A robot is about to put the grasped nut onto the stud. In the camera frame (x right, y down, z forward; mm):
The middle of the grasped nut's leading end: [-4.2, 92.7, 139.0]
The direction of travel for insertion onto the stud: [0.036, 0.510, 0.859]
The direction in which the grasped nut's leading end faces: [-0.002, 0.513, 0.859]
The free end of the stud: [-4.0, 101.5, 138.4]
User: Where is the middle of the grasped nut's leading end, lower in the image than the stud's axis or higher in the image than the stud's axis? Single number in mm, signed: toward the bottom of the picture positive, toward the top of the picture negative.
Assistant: -7.9
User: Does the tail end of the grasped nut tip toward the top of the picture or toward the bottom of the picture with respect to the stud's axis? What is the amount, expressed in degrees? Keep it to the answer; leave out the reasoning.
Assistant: 0 degrees
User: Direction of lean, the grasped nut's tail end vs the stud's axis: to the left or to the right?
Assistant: right
